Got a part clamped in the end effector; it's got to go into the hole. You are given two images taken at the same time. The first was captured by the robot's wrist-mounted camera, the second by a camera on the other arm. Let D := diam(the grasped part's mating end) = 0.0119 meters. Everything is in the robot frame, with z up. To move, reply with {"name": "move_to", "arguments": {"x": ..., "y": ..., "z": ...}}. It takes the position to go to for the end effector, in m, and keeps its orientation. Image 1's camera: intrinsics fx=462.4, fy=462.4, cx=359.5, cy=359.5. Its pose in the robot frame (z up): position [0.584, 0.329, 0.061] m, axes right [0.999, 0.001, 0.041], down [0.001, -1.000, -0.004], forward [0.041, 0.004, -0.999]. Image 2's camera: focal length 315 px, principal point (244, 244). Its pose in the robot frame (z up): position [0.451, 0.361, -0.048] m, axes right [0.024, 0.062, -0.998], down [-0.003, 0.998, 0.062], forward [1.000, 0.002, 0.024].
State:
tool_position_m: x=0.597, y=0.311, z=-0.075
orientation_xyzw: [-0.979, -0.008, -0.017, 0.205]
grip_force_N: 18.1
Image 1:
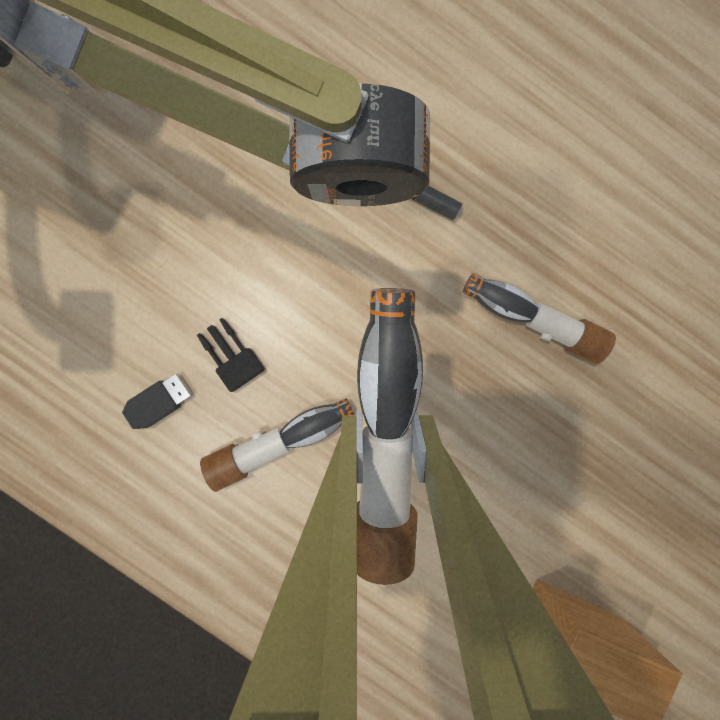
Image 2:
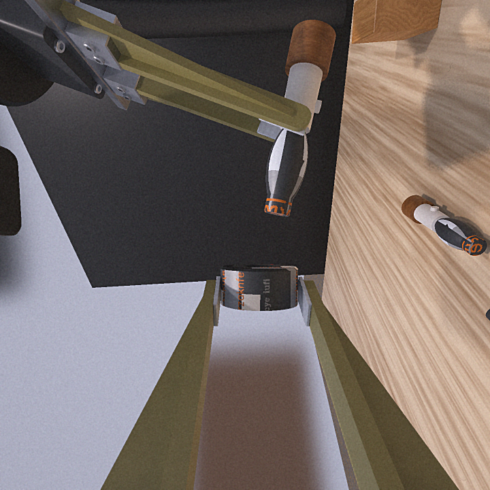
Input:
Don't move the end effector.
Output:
{"name": "move_to", "arguments": {"x": 0.597, "y": 0.311, "z": -0.075}}
